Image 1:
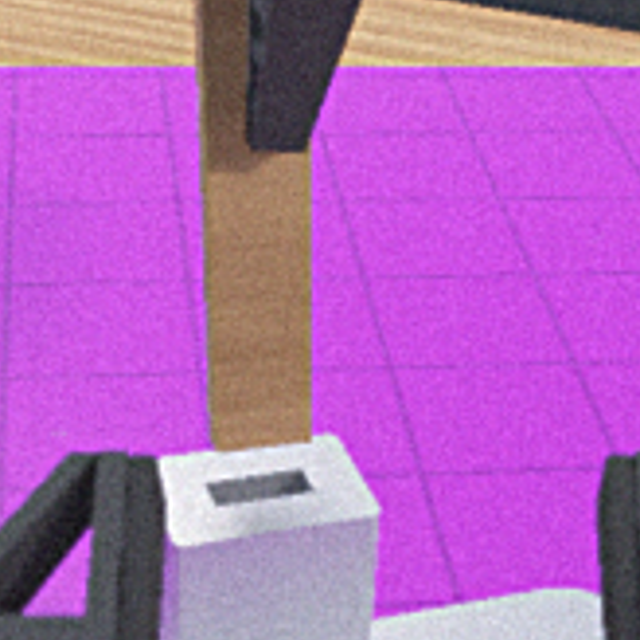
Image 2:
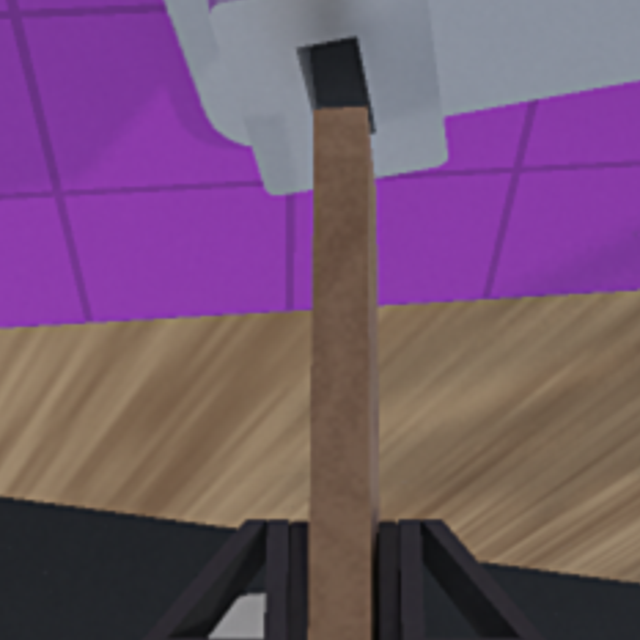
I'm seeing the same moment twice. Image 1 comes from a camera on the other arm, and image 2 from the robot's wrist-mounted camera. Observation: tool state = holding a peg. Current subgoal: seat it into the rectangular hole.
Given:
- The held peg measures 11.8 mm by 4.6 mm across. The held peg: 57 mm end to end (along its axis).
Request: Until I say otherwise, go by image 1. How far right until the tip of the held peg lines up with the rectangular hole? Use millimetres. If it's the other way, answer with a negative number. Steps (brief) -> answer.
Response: Tip at (260,439), rectangular hole at (259,487)
Gap along the axis ≈ 7.0 mm
Pushed straight in, it lands at (259,487)
Its miss has a component of 0.4 px right
Scale that way ≈ 8.17 px/mm
Offset = 0.4 / 8.17 = 0.0 mm
Answer: 0.0

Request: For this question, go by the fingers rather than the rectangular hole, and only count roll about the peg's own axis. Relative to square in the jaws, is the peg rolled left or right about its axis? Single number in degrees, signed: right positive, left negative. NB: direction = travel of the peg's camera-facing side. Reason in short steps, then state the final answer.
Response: Across its tip, its midline runs from (212,445) to (308,433)
Square in the fingers, that would run from (211,443) to (309,435)
So it's rolled about 5° right
Answer: 5

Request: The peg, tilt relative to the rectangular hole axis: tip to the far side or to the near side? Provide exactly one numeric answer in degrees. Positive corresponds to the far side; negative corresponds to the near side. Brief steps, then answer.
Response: If it were straight, the peg would be seen about 57° from end-on
It's seen about 62° from end-on
Its tail end leans 62 - 57 = 5° to the far side, so its tip points to the near side
Answer: -5
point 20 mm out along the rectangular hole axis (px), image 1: (262,344)
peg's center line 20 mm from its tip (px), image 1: (257,284)
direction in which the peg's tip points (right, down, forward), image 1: [-0.01, 0.87, 0.49]
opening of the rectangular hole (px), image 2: (337,92)
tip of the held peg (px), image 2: (346,152)
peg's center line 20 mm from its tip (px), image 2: (346,346)
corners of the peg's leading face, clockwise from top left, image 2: (313,109), (366,106), (376,192), (327,195)
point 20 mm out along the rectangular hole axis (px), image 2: (360,273)
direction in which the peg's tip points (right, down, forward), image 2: [0.00, -0.93, 0.37]
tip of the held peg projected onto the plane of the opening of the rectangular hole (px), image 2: (339,92)

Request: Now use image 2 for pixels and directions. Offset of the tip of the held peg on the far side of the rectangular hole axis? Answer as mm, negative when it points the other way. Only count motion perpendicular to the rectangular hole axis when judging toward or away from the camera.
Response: 0.0
